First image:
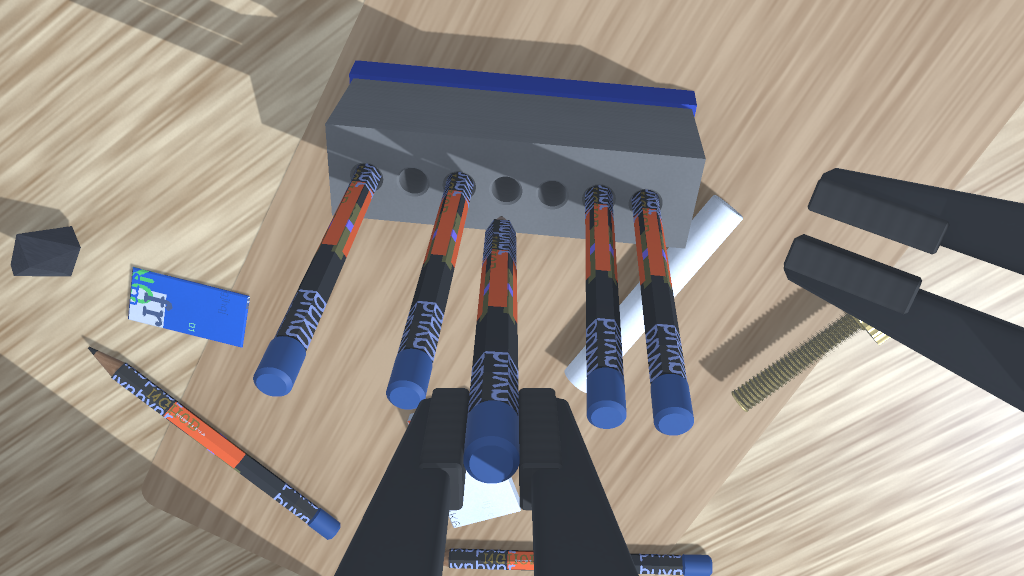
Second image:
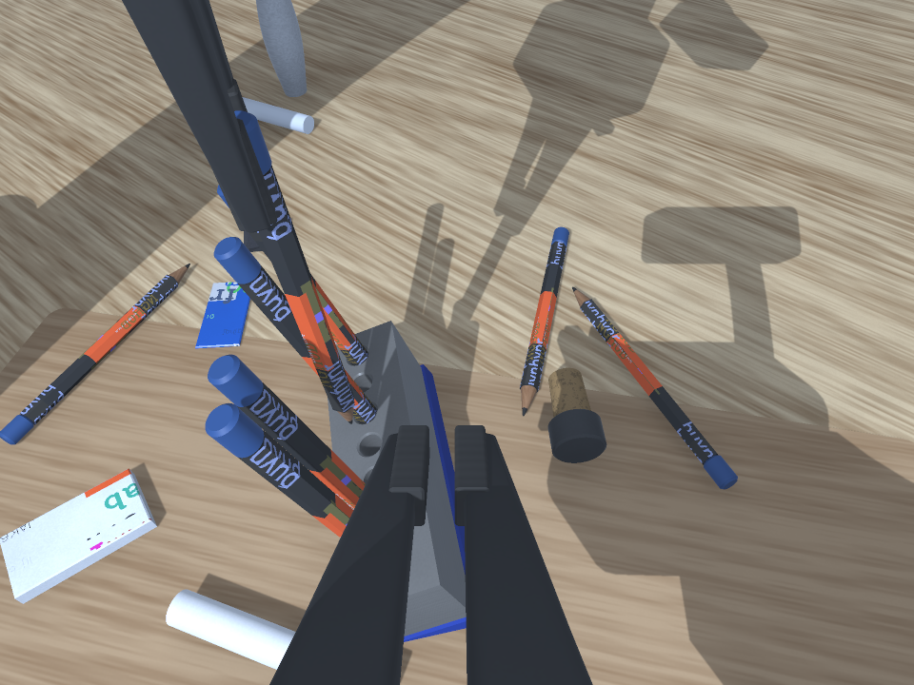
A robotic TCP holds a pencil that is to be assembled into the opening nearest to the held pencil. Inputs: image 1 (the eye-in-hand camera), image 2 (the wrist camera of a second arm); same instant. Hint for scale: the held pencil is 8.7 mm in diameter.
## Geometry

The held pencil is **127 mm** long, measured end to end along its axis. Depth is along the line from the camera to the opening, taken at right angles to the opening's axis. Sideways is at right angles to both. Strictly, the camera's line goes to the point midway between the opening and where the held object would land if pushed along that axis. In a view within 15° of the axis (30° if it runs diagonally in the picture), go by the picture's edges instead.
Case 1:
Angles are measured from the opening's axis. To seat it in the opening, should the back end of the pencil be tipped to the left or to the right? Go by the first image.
left

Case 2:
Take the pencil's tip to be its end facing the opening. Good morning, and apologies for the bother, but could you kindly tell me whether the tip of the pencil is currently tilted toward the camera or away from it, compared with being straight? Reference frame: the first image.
Away

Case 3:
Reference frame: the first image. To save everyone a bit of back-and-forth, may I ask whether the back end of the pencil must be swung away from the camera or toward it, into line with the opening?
Away

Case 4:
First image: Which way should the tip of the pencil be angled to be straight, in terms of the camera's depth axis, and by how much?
Toward the camera, 14°
